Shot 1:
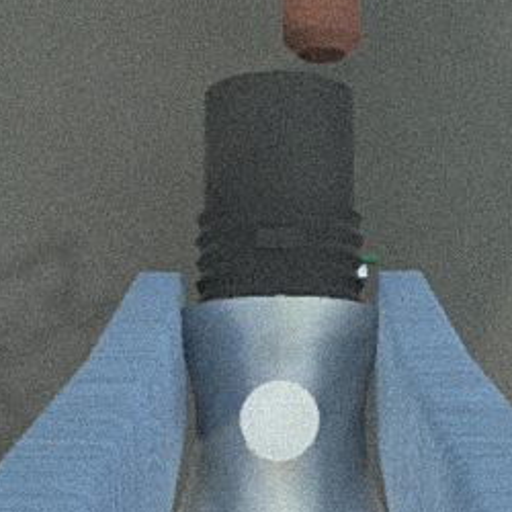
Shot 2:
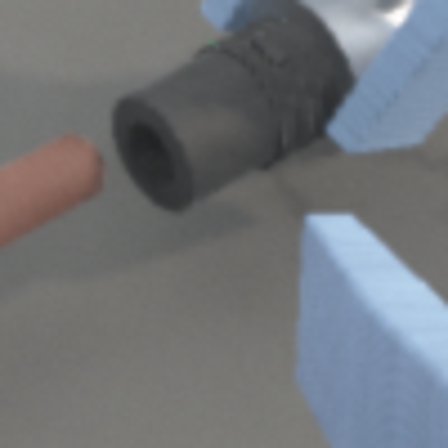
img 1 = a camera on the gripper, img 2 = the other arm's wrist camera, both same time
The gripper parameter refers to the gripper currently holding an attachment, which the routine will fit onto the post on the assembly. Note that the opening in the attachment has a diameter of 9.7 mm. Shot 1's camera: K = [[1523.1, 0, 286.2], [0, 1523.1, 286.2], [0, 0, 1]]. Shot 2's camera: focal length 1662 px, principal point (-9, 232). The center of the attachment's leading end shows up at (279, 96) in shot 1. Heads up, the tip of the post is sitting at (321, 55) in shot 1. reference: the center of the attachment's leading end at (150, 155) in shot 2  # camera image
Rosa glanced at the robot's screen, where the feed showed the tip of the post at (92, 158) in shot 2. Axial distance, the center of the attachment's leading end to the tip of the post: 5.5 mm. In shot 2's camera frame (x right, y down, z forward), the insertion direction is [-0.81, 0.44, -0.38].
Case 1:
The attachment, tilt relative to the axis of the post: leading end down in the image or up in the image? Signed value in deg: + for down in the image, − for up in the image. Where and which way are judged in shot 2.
0

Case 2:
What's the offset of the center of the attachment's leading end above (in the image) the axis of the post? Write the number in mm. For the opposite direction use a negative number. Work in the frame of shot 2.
-3.2

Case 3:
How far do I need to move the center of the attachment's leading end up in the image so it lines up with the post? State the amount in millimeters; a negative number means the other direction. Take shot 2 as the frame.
+3.2

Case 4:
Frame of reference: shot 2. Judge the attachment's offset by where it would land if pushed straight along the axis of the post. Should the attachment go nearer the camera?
No

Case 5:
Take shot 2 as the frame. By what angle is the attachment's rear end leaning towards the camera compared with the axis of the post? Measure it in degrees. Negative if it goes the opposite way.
0

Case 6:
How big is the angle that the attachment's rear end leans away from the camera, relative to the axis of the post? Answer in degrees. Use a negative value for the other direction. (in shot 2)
0
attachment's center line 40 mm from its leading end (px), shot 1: (280, 456)
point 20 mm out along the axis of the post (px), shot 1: (323, 226)
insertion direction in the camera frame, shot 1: [-0.01, -0.98, 0.20]
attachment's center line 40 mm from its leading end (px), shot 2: (375, 31)
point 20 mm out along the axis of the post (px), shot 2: (209, 95)
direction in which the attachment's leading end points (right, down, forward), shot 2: [-0.81, 0.45, -0.37]
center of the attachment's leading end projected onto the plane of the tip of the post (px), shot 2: (117, 173)
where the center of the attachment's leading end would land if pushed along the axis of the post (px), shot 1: (278, 49)
